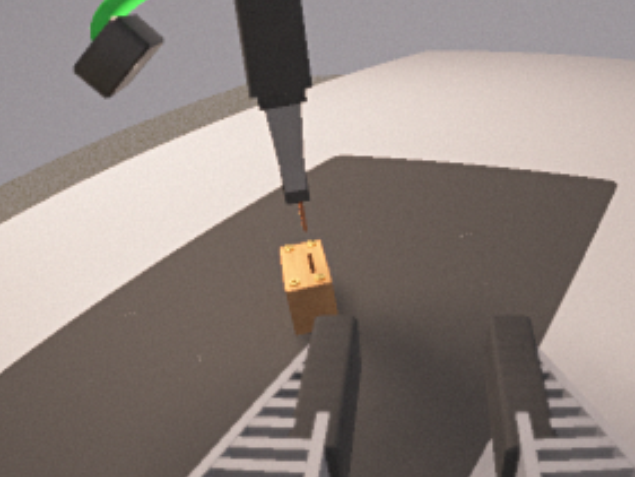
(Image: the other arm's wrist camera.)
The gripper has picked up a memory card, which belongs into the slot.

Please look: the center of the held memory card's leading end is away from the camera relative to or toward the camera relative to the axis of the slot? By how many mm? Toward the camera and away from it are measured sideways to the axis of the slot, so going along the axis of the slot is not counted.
Unclear from this view: somewhere between 7.0 mm toward and 5.0 mm away. I'd look again from closer, or from another side.
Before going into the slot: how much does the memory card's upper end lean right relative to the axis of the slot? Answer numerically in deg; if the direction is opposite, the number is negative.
0
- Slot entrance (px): (311, 263)
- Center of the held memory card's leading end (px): (303, 223)
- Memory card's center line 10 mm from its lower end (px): (300, 205)
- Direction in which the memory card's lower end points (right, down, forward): [0.07, 0.83, 0.55]
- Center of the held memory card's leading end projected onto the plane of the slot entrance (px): (311, 263)
